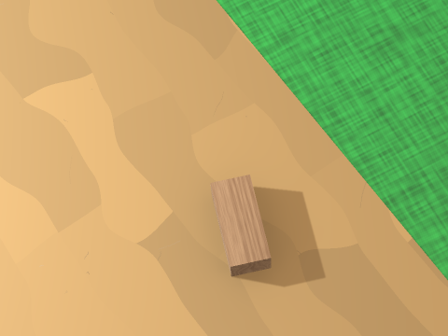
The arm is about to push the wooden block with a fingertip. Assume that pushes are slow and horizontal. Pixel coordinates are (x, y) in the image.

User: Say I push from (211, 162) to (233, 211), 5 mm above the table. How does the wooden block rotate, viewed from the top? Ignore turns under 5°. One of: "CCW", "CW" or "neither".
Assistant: neither
